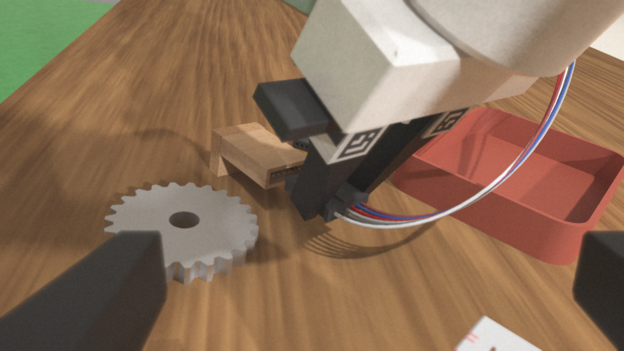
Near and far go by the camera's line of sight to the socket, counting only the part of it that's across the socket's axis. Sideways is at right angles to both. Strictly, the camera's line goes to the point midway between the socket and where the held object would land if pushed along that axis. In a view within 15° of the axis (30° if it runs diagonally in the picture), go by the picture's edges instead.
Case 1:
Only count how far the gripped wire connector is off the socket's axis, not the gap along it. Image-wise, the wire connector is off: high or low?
High
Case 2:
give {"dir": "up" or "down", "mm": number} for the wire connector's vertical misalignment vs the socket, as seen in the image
{"dir": "up", "mm": 2.5}
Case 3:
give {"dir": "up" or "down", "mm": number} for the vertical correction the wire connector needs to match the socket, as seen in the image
{"dir": "down", "mm": 2.5}
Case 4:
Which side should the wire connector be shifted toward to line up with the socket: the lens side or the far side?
the far side
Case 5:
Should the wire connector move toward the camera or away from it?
away
